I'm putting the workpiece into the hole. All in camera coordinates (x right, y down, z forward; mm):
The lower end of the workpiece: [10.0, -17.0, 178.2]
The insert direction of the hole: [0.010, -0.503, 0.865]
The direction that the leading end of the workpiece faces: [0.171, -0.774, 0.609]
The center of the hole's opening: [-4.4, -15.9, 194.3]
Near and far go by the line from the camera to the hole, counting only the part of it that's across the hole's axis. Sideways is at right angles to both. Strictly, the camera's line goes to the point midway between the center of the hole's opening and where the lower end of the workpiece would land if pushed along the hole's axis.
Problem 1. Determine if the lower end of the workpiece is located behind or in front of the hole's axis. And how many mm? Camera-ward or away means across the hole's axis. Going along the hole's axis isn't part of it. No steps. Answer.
8.8 mm in front
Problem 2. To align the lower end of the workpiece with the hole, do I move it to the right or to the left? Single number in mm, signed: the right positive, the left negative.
-14.7
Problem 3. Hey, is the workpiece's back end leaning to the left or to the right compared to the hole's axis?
Left
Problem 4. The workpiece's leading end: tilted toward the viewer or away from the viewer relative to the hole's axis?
Toward
